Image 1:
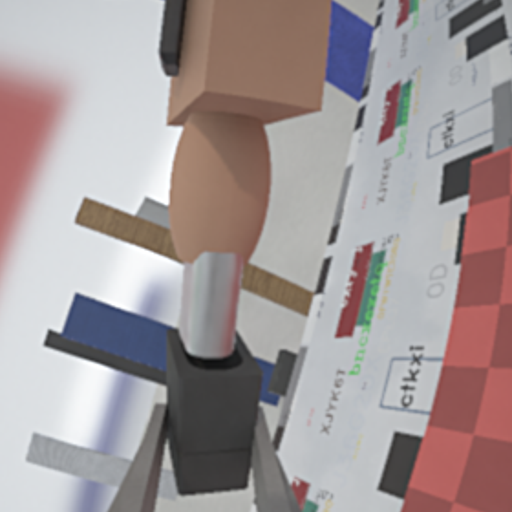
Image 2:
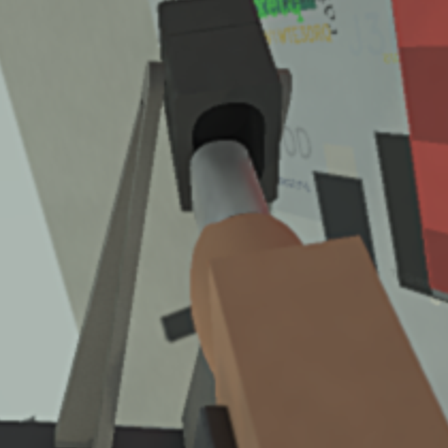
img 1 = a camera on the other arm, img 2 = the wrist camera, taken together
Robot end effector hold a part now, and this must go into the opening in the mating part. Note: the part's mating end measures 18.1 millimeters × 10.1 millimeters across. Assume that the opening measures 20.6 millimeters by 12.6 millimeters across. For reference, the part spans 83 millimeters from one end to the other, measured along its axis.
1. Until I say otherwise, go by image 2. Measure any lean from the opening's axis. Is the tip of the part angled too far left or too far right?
Too far left

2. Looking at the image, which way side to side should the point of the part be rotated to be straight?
Right

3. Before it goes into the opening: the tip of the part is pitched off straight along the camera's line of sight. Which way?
Away from the lens

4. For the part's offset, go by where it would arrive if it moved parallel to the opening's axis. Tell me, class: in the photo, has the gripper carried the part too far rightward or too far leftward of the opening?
It has carried it too far leftward.

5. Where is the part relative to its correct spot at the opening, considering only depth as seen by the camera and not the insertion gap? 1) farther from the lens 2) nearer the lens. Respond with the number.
1

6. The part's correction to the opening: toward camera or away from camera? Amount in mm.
Toward camera, 3 mm.

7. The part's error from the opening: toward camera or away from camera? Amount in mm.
Away from camera, 3 mm.

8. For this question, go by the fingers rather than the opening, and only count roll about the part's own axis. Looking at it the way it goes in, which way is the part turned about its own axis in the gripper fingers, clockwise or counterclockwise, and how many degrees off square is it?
9° counterclockwise

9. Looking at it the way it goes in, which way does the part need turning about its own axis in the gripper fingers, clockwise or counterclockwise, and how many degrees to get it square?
9° clockwise
